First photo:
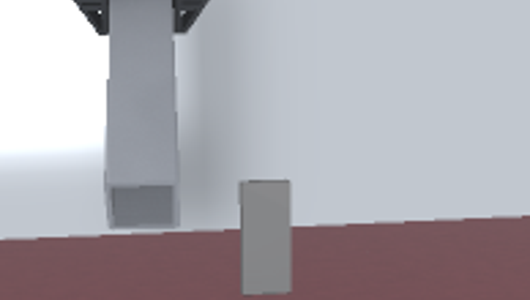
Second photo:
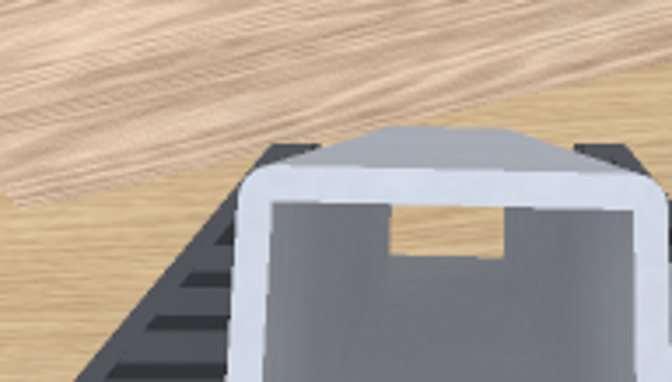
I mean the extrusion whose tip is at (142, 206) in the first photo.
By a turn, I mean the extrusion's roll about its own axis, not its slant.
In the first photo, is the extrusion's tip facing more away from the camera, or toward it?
toward
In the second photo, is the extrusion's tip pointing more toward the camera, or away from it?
away
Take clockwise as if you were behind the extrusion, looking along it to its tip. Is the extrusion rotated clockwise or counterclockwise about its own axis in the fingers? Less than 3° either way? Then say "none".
none
